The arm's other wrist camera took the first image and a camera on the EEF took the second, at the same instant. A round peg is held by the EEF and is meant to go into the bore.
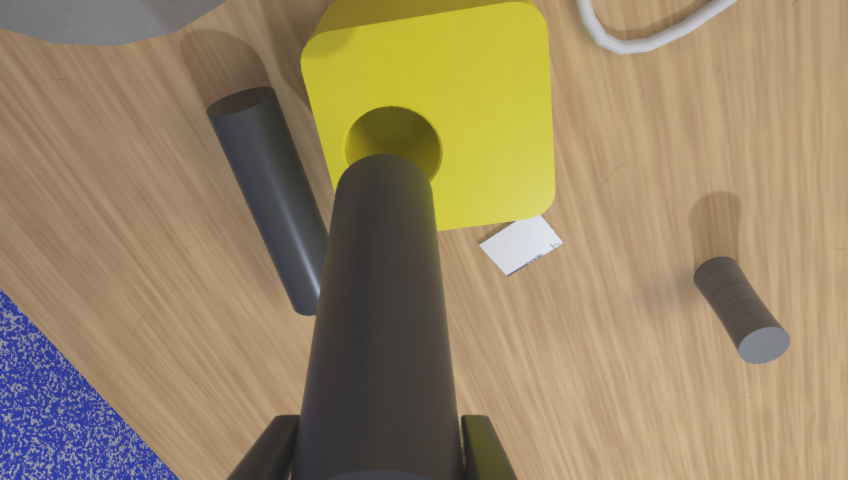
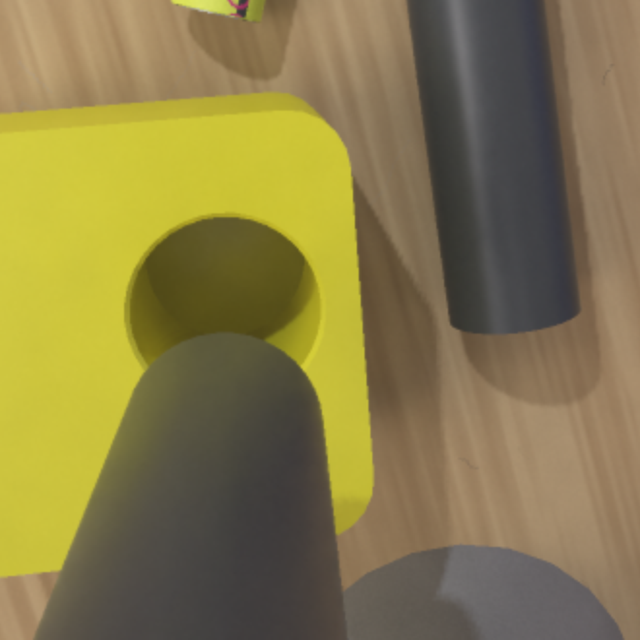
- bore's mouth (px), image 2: (226, 311)
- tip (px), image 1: (384, 198)
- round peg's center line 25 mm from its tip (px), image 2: (214, 500)
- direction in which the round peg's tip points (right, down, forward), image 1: [-0.05, -0.55, 0.84]
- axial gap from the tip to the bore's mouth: 42.9 mm
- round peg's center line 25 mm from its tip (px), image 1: (383, 247)
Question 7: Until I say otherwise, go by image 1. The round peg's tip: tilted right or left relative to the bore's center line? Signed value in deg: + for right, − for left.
-3
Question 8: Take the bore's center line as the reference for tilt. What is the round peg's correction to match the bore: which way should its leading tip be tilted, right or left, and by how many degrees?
Right, 3 degrees
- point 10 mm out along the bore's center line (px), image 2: (226, 326)
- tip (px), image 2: (224, 429)
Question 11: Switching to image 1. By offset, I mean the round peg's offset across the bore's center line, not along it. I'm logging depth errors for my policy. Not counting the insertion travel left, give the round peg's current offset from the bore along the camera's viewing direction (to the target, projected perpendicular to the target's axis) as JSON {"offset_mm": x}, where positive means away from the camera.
{"offset_mm": -5.9}
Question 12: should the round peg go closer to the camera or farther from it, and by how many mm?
farther from the camera, 5.9 mm
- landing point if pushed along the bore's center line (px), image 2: (224, 345)
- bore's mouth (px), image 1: (392, 152)
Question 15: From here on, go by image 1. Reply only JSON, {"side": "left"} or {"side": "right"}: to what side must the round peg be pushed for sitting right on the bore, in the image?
{"side": "right"}
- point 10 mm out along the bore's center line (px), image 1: (391, 165)
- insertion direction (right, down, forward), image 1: [0.00, -0.54, 0.84]
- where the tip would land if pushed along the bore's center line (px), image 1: (391, 137)
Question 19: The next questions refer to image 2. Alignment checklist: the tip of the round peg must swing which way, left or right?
left
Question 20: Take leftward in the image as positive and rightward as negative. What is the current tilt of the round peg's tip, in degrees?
-3°
